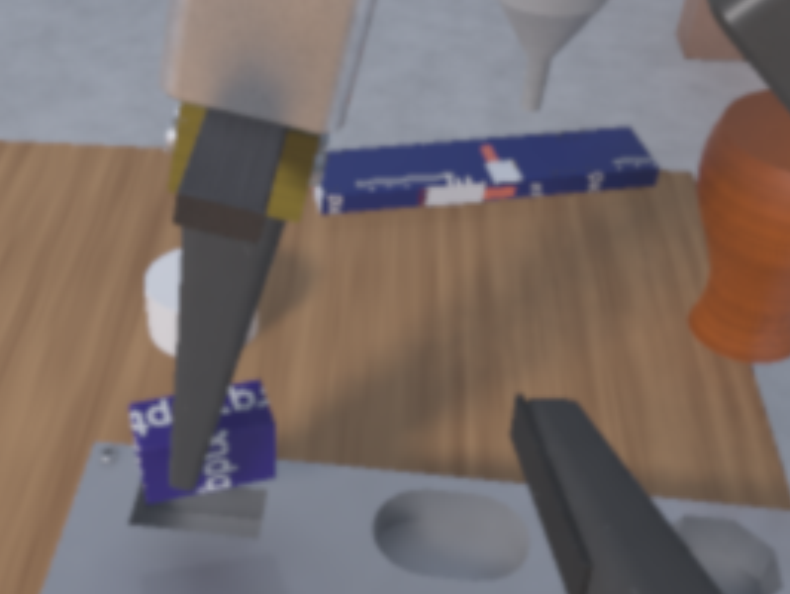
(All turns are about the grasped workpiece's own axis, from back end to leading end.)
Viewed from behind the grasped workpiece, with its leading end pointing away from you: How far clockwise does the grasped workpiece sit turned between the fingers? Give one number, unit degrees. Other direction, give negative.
-22

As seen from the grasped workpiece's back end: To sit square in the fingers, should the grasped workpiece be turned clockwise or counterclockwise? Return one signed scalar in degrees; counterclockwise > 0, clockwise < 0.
-22
